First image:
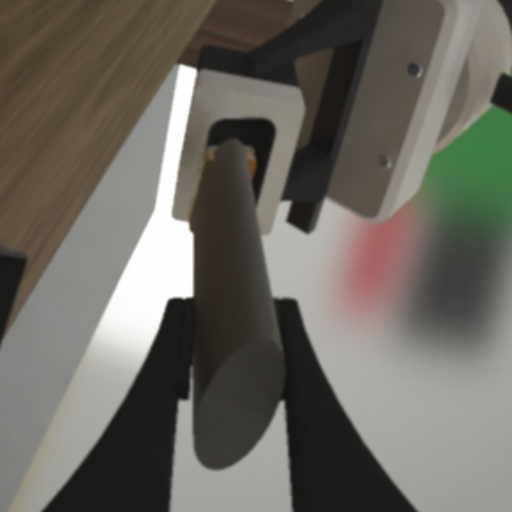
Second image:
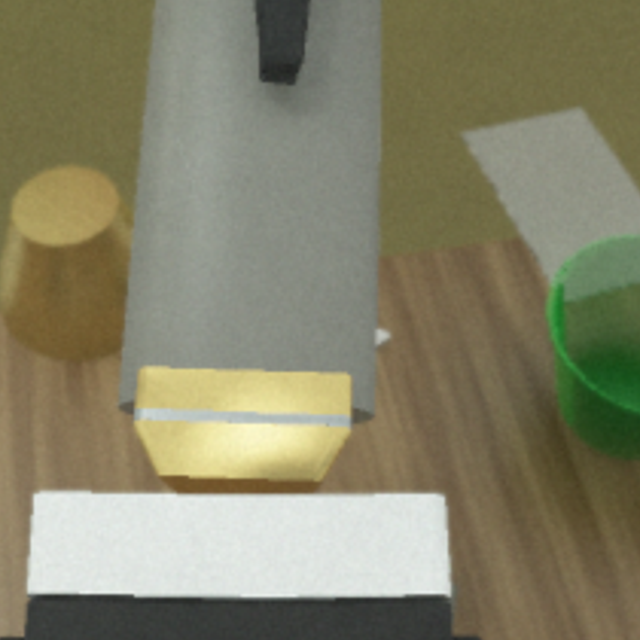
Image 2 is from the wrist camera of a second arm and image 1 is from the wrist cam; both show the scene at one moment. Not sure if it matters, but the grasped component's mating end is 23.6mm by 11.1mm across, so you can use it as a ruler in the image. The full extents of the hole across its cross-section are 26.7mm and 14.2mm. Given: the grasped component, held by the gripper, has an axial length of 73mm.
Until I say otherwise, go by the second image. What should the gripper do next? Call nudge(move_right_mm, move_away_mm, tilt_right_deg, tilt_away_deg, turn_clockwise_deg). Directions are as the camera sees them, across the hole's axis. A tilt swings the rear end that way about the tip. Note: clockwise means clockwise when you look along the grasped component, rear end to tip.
nudge(0.0, -4.1, -3, 3, -3)
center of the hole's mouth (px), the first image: [234, 165]
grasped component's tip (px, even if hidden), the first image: [218, 176]
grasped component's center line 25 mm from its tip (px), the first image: [222, 234]
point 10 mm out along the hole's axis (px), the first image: [234, 186]
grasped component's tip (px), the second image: [240, 488]
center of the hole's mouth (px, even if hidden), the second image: [240, 534]
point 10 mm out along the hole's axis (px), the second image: [240, 444]
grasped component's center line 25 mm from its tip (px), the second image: [252, 282]
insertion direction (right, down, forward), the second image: [0.00, 0.86, -0.50]
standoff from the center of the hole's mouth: 6 mm
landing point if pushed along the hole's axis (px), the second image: [240, 544]
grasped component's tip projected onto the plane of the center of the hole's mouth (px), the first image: [218, 162]
